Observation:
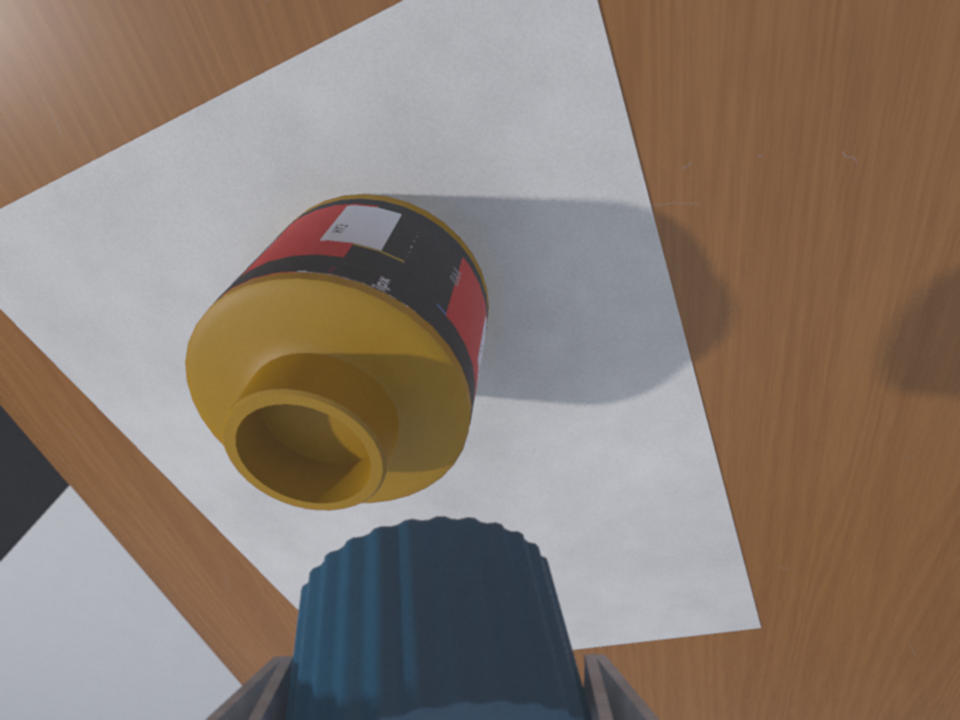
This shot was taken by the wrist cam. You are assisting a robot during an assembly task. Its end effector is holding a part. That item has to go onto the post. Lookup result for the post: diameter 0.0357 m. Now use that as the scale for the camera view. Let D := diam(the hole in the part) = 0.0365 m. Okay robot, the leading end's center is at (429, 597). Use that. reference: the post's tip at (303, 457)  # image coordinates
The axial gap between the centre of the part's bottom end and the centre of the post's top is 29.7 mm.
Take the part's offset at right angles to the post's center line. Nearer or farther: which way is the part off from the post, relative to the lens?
Nearer

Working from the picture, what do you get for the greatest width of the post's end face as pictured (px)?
164

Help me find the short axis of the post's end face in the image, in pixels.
107

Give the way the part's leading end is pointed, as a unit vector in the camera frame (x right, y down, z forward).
[-0.15, -0.58, 0.80]

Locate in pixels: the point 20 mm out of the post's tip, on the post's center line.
(265, 534)

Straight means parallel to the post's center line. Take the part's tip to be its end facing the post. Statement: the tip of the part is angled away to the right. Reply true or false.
false

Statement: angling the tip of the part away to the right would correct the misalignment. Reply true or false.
true

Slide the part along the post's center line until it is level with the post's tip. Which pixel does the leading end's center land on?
(453, 467)

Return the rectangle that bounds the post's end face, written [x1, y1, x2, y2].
[223, 394, 382, 510]

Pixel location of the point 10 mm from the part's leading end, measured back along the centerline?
(434, 658)

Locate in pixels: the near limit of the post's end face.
(316, 400)

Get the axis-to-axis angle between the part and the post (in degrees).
14
